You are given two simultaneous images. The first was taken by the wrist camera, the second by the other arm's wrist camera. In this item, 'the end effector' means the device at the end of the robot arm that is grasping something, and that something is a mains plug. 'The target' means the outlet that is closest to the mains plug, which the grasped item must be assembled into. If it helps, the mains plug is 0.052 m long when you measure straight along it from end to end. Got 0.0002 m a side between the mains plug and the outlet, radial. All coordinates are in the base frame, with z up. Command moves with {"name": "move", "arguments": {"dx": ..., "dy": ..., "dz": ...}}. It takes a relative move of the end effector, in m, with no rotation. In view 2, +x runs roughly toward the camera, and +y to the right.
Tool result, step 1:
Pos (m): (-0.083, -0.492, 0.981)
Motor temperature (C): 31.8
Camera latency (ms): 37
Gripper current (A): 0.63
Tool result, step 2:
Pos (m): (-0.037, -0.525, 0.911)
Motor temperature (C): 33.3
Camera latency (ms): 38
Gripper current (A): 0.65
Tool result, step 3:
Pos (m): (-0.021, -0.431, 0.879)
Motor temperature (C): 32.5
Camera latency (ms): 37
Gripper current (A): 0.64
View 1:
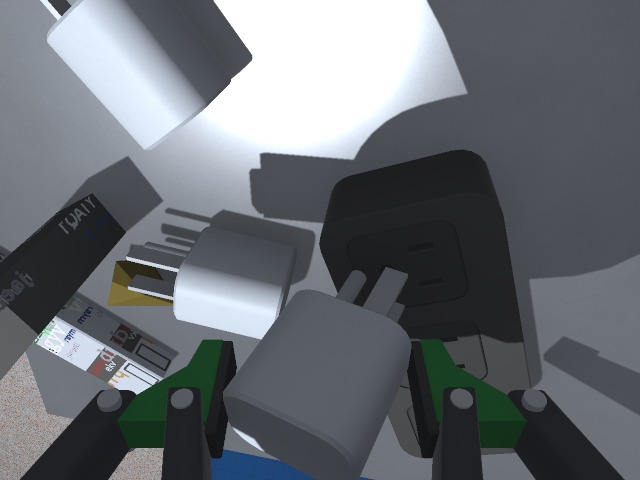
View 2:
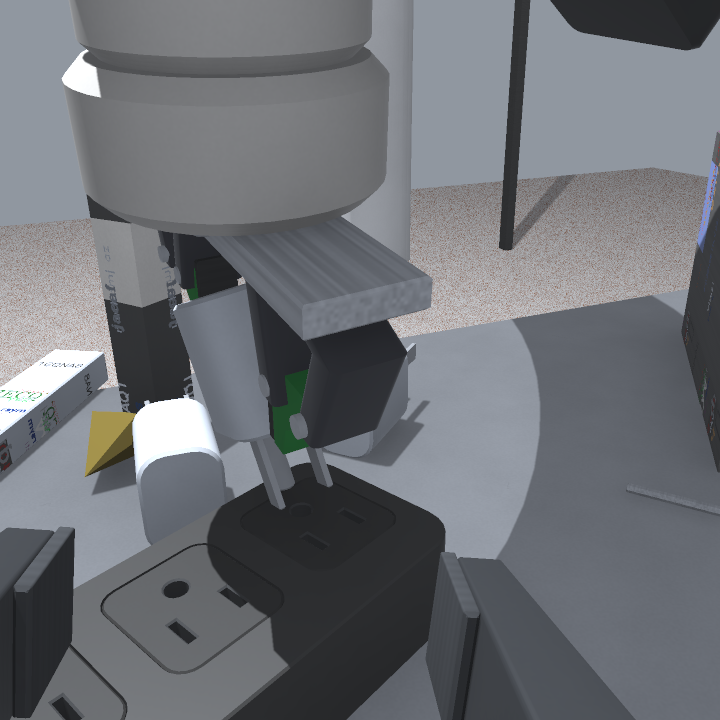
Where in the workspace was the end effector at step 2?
(-0.037, -0.525, 0.911)

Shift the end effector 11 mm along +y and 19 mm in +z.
{"name": "move", "arguments": {"dx": 0.000, "dy": 0.011, "dz": 0.019}}

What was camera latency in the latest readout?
37 ms

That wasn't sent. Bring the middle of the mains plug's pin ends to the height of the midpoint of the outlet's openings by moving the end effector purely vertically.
{"name": "move", "arguments": {"dx": 0.000, "dy": 0.000, "dz": -0.004}}
